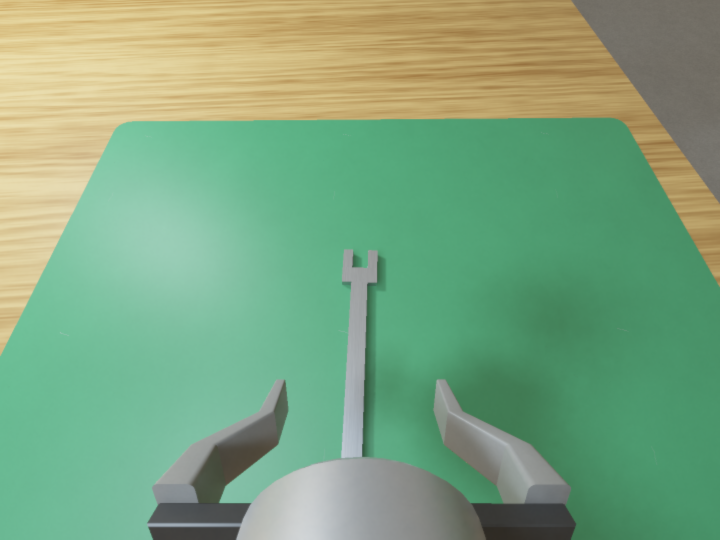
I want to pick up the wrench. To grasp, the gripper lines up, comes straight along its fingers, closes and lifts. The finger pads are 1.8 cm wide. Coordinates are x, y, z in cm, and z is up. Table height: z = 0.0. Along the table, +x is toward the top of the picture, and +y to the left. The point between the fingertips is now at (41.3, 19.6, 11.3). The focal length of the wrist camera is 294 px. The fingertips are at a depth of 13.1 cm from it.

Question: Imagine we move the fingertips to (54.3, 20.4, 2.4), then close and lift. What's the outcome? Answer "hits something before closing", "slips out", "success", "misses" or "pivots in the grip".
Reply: misses

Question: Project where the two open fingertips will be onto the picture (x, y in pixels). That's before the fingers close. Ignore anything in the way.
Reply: (315, 244) and (387, 244)

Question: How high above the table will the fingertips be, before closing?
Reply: 2.4 cm
